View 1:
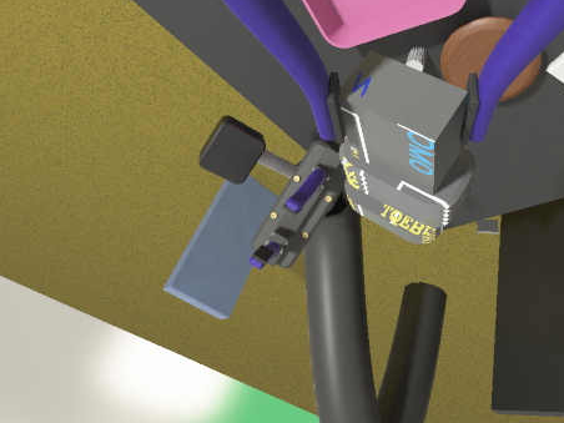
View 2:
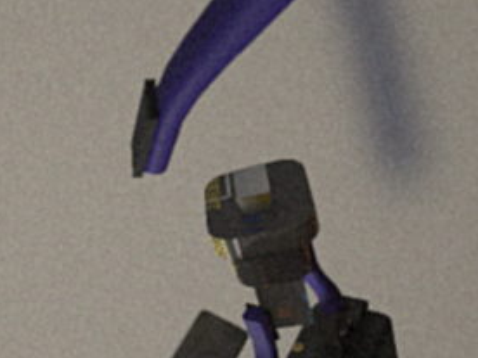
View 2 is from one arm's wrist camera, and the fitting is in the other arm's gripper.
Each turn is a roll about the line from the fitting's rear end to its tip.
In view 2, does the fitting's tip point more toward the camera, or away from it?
toward

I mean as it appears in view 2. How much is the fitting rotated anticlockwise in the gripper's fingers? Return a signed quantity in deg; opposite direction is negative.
30.4

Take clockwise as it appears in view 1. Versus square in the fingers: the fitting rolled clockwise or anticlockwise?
clockwise
